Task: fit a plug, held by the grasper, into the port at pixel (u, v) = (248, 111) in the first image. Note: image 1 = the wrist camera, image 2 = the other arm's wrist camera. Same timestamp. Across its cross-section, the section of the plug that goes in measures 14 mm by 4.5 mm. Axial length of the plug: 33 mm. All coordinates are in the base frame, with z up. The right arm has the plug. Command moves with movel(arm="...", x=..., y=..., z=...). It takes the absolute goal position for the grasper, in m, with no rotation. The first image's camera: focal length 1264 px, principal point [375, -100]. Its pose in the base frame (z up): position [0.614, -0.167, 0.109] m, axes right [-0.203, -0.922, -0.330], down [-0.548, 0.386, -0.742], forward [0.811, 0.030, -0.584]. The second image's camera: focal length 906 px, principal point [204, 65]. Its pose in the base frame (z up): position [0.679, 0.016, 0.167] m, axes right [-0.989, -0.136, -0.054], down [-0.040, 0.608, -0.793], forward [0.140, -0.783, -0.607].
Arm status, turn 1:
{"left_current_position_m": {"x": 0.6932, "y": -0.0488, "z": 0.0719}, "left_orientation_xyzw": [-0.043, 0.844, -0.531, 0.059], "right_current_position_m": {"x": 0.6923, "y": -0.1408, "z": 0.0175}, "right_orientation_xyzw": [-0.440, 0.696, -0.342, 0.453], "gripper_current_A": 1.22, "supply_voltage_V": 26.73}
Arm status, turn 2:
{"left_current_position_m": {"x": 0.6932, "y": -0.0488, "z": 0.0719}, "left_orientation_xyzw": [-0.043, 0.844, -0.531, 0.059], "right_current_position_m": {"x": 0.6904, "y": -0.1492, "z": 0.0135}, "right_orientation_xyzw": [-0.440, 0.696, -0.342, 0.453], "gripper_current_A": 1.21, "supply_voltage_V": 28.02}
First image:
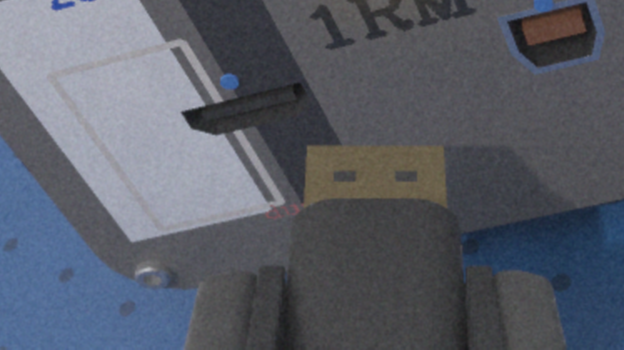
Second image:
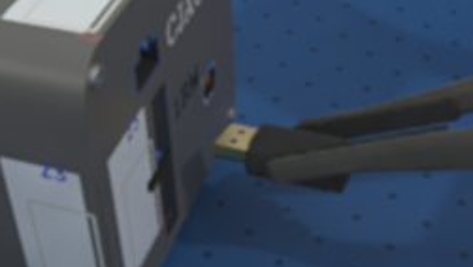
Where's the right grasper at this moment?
{"x": 0.6904, "y": -0.1492, "z": 0.0135}
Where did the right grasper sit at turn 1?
{"x": 0.6923, "y": -0.1408, "z": 0.0175}
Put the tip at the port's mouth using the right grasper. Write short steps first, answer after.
Now at {"x": 0.6904, "y": -0.1492, "z": 0.0135}
Move by {"x": 0.0136, "y": 0.0124, "z": 0.0004}
x: 0.6904 + 0.0136 = 0.7040
y: -0.1492 + 0.0124 = -0.1368
z: 0.0135 + 0.0004 = 0.0139
Answer: movel(arm="right", x=0.7040, y=-0.1368, z=0.0139)
